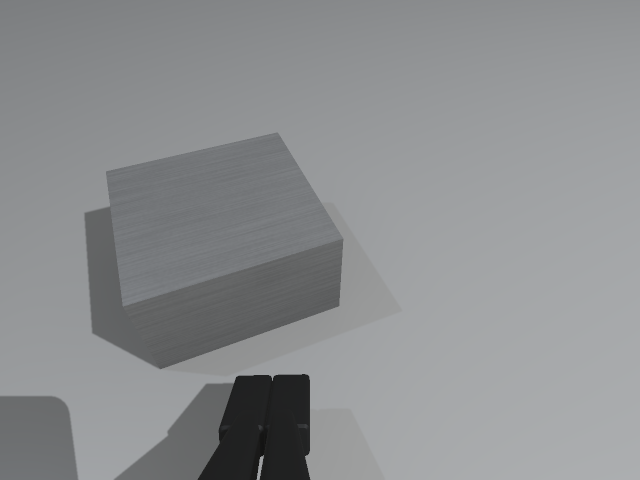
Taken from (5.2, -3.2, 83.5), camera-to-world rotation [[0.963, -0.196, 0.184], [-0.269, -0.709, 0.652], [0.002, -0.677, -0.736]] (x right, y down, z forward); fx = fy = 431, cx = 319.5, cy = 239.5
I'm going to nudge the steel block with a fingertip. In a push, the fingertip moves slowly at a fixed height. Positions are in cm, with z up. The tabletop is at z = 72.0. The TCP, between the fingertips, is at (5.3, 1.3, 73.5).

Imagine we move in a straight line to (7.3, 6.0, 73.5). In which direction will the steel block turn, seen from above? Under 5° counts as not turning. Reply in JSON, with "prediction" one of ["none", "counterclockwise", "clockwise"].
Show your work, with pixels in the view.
The push goes from (273, 387) to (303, 233).
In the view, it goes mostly up.
The center of mass is at (224, 239).
The push's line passes right of the center of mass.
Pushing up, right of the center of mass, turns it counterclockwise.
Answer: {"prediction": "counterclockwise"}

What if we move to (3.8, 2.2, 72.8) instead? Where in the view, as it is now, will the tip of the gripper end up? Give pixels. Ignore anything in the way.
(211, 380)
